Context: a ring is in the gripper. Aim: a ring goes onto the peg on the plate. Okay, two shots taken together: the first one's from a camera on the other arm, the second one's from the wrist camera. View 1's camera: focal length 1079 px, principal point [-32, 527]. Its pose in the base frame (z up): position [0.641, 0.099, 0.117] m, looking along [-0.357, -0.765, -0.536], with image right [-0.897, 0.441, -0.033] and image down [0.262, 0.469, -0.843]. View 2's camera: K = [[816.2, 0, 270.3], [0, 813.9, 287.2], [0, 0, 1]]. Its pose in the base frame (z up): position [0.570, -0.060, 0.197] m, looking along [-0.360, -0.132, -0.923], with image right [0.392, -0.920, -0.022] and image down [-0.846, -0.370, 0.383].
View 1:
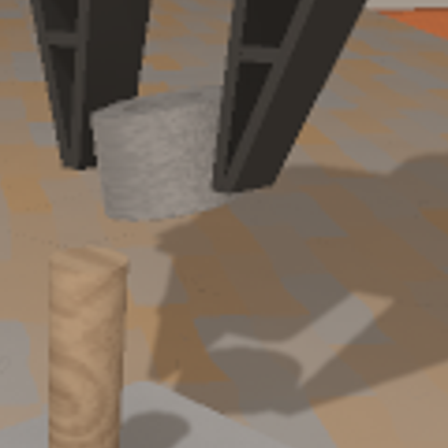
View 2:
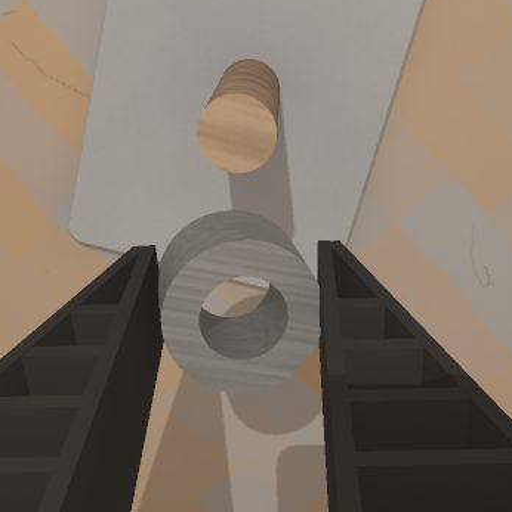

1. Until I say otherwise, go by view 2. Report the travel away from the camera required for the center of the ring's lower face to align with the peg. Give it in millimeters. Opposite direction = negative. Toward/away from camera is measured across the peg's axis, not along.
-26
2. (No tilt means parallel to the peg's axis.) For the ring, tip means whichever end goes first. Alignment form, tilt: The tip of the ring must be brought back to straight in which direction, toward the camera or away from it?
The tip must be brought back 4° toward the camera.
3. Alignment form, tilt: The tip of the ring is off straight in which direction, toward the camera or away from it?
The tip is off straight by 4° away from the camera.
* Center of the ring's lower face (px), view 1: [174, 202]
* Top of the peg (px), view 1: [88, 259]
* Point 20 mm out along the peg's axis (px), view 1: [91, 146]
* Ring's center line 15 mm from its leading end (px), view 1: [165, 122]
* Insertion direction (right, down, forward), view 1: [0.03, 0.84, 0.54]
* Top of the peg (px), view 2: [237, 134]
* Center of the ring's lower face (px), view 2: [230, 280]
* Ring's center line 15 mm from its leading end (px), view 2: [241, 310]
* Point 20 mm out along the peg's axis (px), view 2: [229, 160]
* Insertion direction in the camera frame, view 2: [0.02, -0.38, 0.92]
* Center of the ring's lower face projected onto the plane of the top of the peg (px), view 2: [232, 271]
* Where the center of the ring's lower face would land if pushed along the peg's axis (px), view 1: [172, 224]
